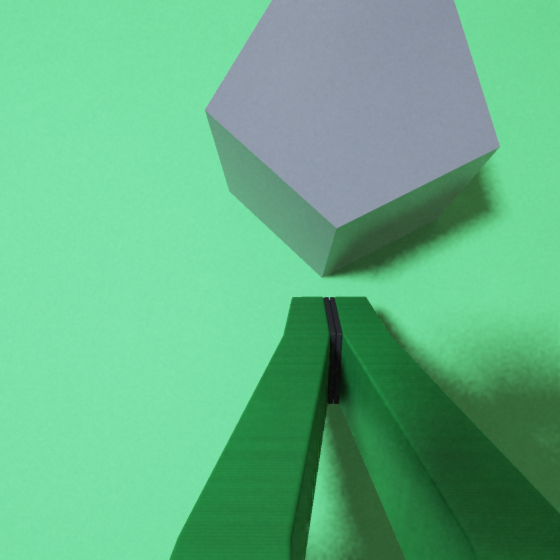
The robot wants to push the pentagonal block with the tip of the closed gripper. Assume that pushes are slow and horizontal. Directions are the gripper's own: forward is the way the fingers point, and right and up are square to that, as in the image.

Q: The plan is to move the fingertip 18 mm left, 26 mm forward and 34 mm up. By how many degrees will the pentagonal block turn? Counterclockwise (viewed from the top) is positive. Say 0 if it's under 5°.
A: -38

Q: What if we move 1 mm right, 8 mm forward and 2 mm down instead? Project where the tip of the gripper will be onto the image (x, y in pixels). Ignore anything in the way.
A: [329, 321]
